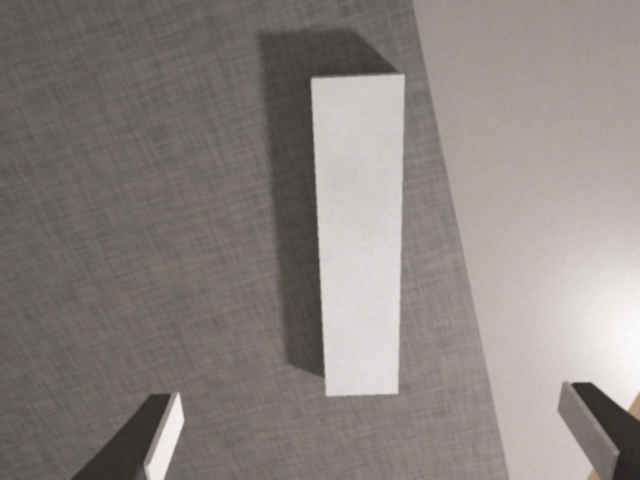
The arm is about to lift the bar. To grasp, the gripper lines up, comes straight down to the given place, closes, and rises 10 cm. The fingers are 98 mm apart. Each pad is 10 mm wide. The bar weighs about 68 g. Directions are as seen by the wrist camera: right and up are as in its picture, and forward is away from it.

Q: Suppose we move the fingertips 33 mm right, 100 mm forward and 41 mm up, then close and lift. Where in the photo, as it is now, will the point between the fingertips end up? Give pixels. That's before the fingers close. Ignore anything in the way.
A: (420, 241)

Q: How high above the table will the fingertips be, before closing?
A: 6 mm

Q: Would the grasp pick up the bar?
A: Yes
